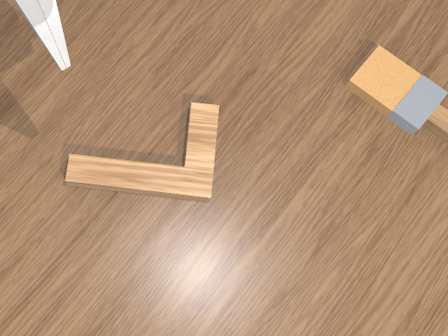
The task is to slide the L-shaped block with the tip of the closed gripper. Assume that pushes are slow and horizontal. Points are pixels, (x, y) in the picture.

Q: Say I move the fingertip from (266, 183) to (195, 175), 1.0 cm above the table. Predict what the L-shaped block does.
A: It slides along with almost no turn.
